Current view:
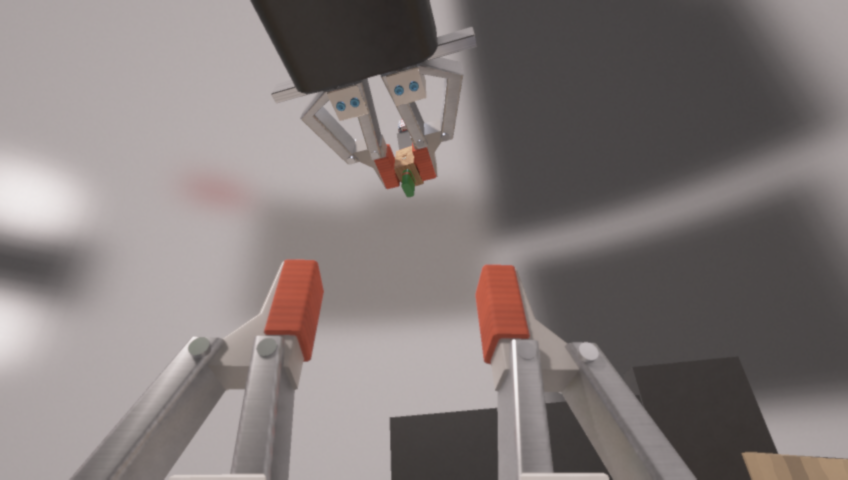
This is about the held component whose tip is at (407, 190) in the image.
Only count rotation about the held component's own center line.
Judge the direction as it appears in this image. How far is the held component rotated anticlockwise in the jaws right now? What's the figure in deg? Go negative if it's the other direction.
+6
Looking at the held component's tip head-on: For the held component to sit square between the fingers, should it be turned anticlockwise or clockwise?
clockwise
